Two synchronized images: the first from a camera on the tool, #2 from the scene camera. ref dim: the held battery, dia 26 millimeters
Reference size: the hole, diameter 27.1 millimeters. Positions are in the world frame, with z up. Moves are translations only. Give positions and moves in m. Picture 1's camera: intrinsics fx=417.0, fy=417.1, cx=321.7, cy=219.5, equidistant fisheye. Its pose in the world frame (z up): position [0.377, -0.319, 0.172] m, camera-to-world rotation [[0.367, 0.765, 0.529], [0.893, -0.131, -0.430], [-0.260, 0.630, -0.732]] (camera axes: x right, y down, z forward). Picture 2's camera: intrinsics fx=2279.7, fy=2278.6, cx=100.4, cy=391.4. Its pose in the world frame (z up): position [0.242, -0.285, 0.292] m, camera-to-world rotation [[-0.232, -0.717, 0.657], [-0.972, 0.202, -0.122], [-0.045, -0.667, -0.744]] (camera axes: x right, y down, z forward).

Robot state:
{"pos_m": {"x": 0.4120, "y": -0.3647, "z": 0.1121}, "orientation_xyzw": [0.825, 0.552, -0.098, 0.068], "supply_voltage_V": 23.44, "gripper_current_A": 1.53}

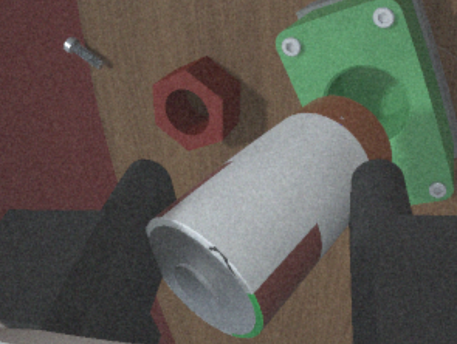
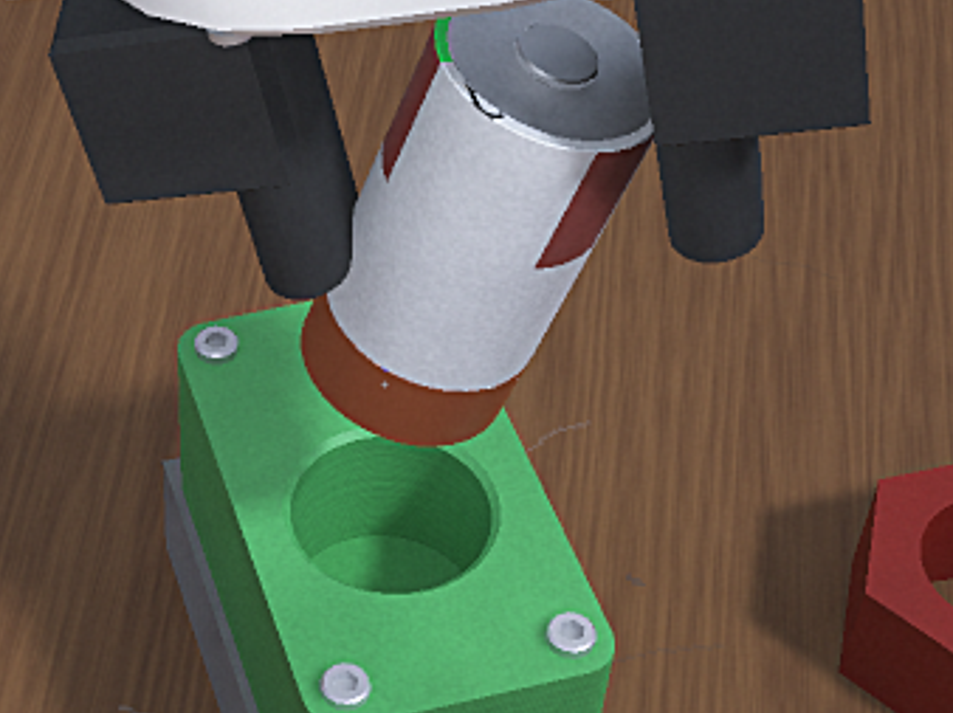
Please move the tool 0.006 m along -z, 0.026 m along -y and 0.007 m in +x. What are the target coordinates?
{"x": 0.4190, "y": -0.3907, "z": 0.1061}
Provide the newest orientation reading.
[0.825, 0.552, -0.098, 0.068]
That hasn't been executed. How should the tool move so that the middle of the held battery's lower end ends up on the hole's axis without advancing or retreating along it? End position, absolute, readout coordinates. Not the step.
{"x": 0.4176, "y": -0.3669, "z": 0.1121}
